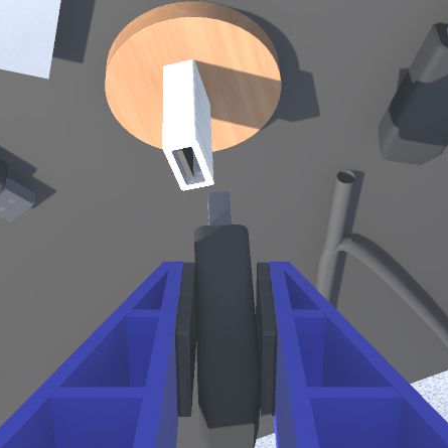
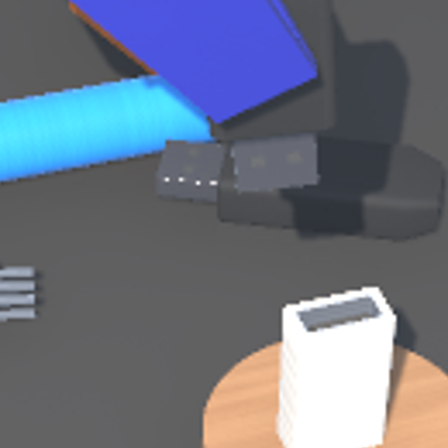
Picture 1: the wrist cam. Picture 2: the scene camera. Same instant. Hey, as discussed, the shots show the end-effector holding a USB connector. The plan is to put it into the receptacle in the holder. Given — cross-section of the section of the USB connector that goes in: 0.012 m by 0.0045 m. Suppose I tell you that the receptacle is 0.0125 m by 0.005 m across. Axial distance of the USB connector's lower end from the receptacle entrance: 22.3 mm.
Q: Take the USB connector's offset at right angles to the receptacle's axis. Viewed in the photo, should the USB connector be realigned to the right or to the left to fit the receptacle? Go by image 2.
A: Right

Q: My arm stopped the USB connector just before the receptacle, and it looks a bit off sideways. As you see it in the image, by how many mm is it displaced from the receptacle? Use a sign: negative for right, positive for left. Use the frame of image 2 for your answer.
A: +10.7 mm

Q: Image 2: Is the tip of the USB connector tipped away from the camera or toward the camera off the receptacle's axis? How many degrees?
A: 0.9 deg away

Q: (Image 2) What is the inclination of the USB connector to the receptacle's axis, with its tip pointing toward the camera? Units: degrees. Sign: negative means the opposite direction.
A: -0.9

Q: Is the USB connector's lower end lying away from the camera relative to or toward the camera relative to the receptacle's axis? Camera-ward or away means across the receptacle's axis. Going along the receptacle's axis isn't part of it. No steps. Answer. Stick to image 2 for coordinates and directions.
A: Away

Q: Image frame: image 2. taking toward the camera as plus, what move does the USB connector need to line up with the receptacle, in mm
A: +4.6 mm

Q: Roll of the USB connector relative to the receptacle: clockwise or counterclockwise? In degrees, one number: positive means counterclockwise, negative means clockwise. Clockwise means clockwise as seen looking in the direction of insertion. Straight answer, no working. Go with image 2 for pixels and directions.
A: -14.2

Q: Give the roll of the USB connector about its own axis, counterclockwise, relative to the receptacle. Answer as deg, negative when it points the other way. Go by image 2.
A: -14.2

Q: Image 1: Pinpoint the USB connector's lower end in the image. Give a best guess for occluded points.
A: [218, 212]

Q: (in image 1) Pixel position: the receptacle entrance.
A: [189, 166]

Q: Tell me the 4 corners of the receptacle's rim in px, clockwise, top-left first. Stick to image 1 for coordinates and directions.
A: [171, 150], [191, 146], [206, 181], [186, 185]

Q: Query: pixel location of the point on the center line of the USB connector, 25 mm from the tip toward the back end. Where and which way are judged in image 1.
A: [224, 307]

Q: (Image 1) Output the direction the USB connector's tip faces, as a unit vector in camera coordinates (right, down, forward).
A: [-0.04, -0.77, 0.64]

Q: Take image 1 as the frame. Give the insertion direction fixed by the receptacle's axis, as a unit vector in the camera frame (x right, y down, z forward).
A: [-0.04, -0.82, 0.57]

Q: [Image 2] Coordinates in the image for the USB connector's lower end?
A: [276, 179]

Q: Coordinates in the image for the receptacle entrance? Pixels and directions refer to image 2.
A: [339, 314]

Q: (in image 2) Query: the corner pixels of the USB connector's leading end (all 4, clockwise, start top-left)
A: [235, 174], [315, 165], [318, 184], [237, 193]

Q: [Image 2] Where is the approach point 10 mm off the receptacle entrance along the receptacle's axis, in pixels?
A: [343, 266]

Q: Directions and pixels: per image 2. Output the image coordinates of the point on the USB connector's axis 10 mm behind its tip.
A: [272, 126]

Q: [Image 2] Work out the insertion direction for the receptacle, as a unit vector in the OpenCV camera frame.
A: [-0.04, 0.71, 0.70]

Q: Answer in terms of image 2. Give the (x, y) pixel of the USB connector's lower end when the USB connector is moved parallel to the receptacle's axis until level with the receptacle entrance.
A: [271, 289]

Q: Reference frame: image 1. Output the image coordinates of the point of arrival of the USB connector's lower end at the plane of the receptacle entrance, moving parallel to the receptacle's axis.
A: [215, 135]

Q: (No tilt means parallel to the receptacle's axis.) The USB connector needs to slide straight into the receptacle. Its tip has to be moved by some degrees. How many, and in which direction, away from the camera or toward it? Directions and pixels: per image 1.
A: 5.3 degrees, toward the camera.

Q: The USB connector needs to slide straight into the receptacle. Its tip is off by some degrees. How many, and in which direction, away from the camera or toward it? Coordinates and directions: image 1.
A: 5.3 degrees, away from the camera.

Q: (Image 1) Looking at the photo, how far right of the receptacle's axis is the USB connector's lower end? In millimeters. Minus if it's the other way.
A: 6.2

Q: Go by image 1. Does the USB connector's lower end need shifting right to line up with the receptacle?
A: No
